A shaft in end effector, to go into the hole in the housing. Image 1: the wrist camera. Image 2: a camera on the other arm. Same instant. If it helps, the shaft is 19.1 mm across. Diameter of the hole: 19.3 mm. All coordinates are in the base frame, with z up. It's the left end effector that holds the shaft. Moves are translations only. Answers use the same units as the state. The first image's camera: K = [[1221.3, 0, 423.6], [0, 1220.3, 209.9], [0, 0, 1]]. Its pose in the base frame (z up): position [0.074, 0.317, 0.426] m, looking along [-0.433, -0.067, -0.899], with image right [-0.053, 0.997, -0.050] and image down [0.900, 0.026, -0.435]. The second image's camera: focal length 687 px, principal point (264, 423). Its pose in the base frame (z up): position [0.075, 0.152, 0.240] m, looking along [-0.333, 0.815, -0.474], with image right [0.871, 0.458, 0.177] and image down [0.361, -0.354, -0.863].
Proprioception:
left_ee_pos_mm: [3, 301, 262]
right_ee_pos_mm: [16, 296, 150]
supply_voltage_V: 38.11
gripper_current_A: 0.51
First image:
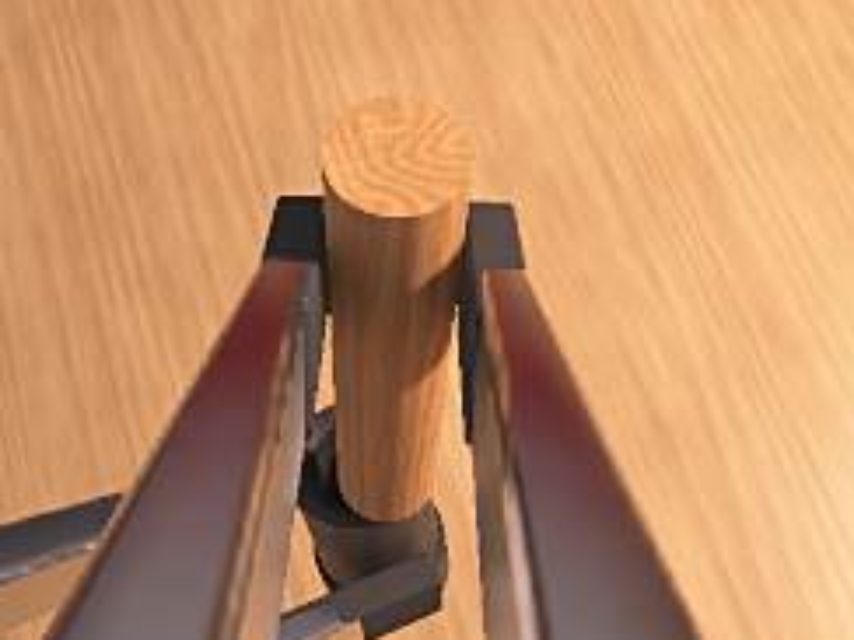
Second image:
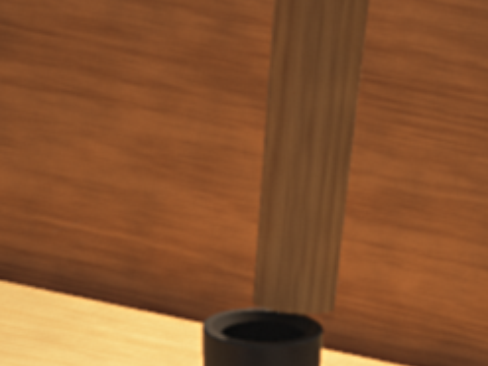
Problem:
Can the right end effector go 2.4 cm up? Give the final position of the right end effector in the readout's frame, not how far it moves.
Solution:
[16, 296, 174]
